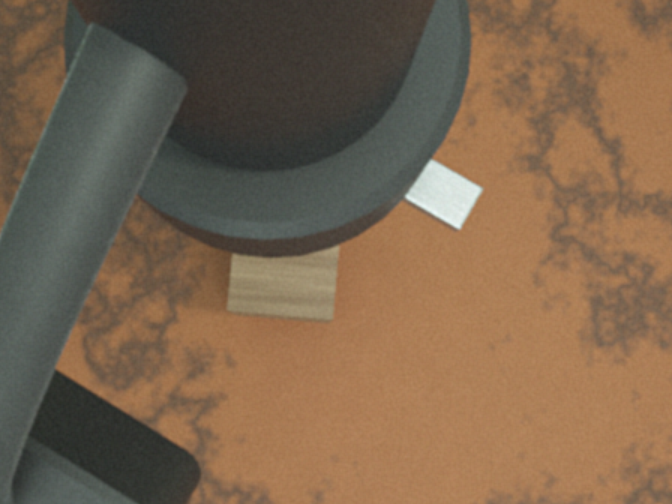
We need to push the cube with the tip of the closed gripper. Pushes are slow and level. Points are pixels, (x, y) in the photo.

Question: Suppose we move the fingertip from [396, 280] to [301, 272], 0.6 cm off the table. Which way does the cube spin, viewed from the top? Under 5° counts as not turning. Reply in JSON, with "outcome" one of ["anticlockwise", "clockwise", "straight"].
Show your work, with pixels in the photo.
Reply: In the photo, it goes mostly left.
The center of mass is at [285, 268].
The push's line passes through the center of mass.
Pushing left, through the center of mass, slides it with almost no turn.
Answer: {"outcome": "straight"}
